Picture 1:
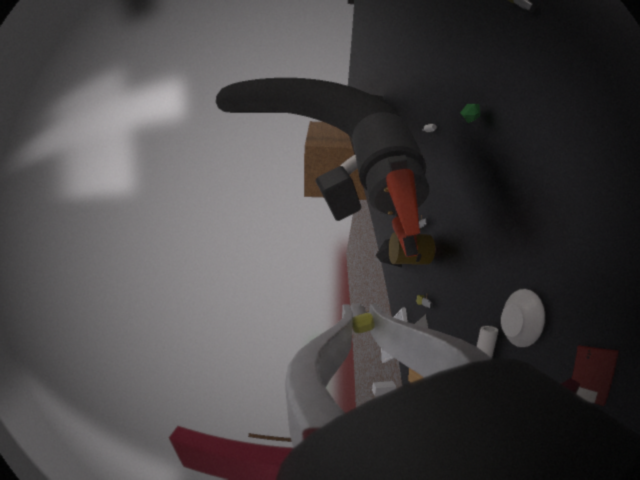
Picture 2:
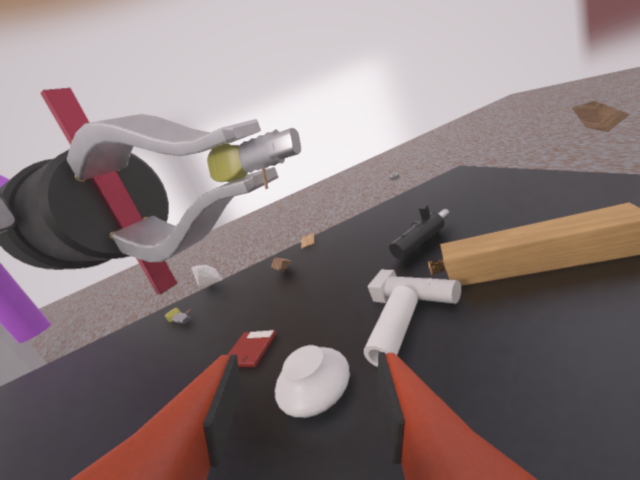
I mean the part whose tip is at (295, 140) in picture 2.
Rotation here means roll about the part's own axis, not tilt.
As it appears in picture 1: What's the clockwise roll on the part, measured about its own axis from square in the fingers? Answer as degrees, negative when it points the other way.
-16

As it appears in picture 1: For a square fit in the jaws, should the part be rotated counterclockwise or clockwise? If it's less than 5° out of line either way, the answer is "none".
clockwise
